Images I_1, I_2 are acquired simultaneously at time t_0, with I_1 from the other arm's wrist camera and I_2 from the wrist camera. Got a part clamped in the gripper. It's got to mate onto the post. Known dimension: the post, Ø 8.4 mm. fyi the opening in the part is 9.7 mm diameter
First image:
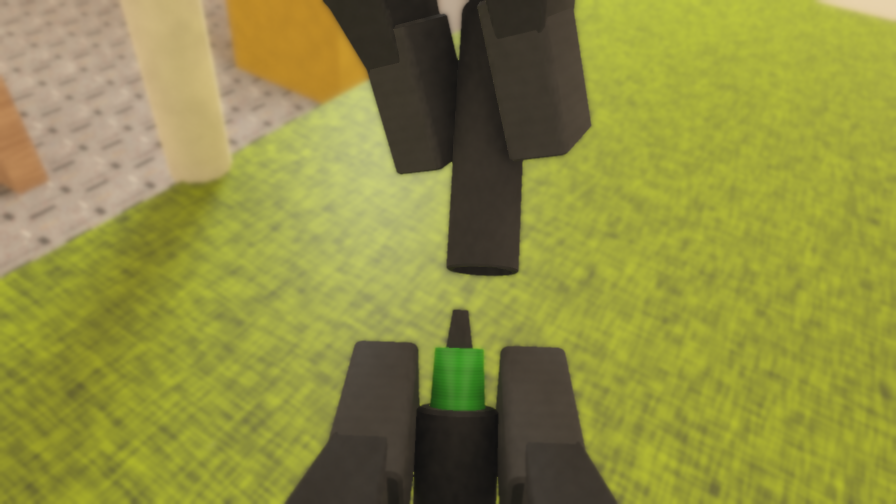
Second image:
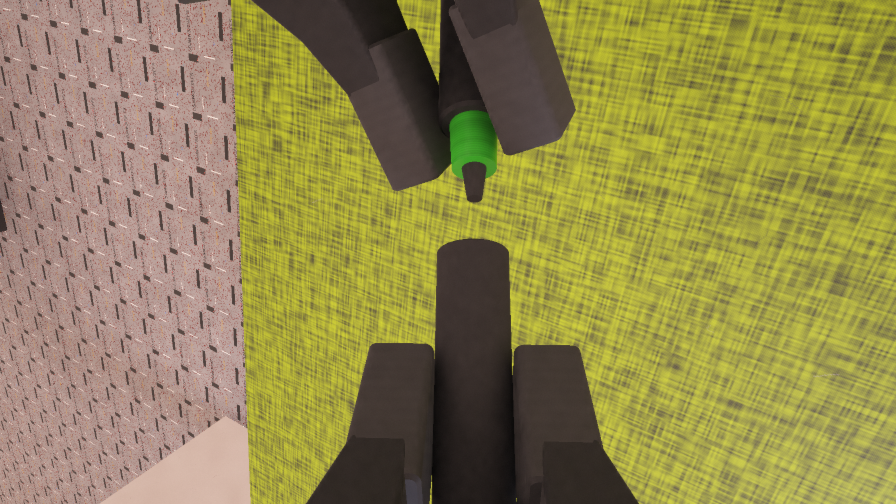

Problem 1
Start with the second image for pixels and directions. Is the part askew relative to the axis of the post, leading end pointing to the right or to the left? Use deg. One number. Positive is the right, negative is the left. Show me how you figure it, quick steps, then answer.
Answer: Leading end at (472, 252)
30 mm back along its center line: (473, 440)
If it were straight, that would be at (474, 439)
The difference has a component of 1.3 px to the left
At about 6.83 px/mm, that's 1.3 / 6.83 = 0.2 mm
Its back end leans asin(0.2 / 30) = 0° that way
Answer: 0

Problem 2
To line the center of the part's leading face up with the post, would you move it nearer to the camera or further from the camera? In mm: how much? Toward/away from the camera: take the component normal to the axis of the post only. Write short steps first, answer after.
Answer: The second image: leading end at (472, 252), post at (474, 198)
The first image: leading end at (482, 271), post at (460, 309)
Let g be the gap along the axis, d the offset away from the second image's camera, and s the offset to the right in the second image
s ≈ -0.4 mm
In the second image it looks 8.9 mm out along the axis: 0.87 g + 0.5 d = 8.9
In the first image it looks 6.3 mm out along the axis: 1.0 g - 0.04 d - 0.02 s = 6.3
Solving: g = 6.5 mm, d = 6.4 mm
Answer: nearer, 6.4 mm

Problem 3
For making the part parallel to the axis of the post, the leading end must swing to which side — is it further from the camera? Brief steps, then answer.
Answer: If it were straight, the part would be seen about 66° from end-on
It's seen about 68° from end-on
Its back end leans 68 - 66 = 2° further from the camera, so its leading end points nearer to the camera
Answer: yes
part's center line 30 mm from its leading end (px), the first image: (490, 100)
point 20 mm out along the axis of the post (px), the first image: (464, 182)
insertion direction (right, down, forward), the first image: [-0.03, 0.99, -0.14]
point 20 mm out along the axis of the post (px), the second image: (475, 317)
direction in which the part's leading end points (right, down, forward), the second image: [0.01, -0.93, 0.38]
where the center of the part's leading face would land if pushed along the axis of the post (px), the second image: (472, 217)
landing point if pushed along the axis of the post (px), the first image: (481, 311)

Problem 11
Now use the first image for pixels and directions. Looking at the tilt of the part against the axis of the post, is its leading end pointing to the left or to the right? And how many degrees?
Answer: left, 1°
